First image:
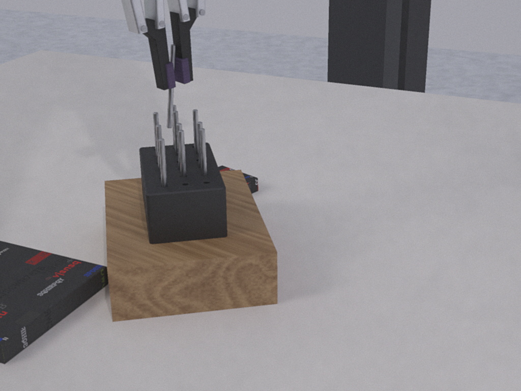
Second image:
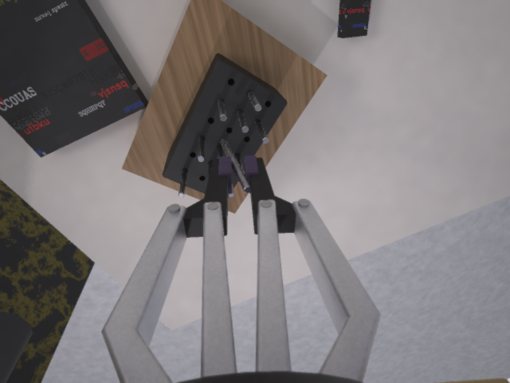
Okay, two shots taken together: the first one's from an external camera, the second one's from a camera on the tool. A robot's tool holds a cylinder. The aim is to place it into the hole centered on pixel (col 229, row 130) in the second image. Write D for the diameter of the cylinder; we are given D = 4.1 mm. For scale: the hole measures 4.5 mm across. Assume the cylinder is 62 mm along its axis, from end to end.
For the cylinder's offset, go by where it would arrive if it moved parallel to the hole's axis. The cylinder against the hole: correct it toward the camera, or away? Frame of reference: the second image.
away
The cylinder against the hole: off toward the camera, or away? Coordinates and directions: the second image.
toward the camera
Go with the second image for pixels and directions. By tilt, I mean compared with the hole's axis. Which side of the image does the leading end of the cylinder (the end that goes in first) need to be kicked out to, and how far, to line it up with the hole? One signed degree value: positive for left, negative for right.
-7.9°
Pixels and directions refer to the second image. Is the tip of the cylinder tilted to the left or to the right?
The tip is tilted to the left.
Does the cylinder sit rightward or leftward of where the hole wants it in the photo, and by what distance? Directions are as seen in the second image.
Leftward, 5 mm
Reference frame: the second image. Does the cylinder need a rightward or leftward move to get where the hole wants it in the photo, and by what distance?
Rightward, 5 mm
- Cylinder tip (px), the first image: [169, 127]
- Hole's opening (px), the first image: [179, 161]
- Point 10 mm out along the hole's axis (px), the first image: [179, 149]
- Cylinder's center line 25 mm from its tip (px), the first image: [170, 94]
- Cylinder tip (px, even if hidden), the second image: [223, 141]
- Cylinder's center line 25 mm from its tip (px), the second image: [231, 157]
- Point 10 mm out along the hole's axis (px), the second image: [230, 135]
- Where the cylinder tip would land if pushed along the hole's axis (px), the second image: [221, 127]
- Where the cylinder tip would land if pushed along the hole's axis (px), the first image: [171, 162]
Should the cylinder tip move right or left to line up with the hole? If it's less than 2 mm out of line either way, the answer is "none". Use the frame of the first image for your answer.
Right
